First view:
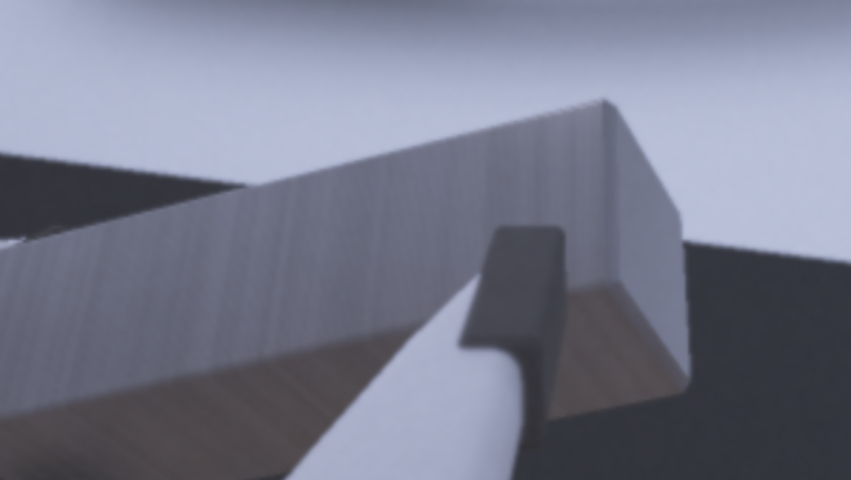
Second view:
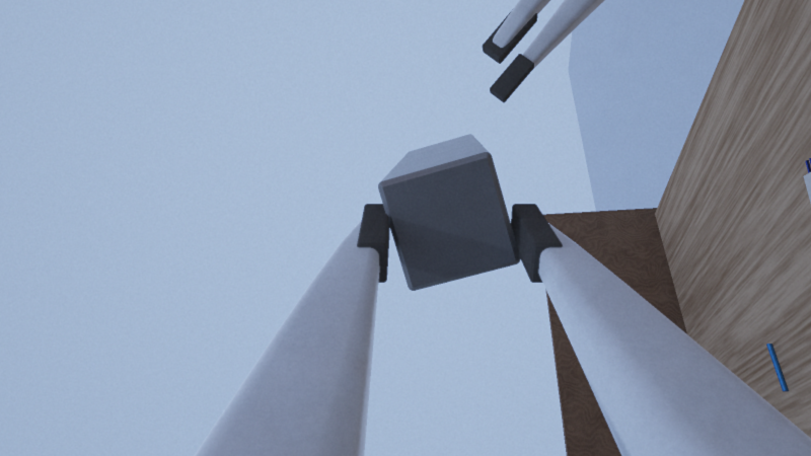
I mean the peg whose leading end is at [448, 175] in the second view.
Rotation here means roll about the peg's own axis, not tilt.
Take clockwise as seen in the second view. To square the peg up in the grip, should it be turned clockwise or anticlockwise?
clockwise
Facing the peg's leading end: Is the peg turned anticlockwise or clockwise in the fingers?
clockwise
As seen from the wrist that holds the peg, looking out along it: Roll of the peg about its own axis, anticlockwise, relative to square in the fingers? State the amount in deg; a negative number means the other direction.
16
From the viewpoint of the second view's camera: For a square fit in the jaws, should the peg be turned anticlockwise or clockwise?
clockwise
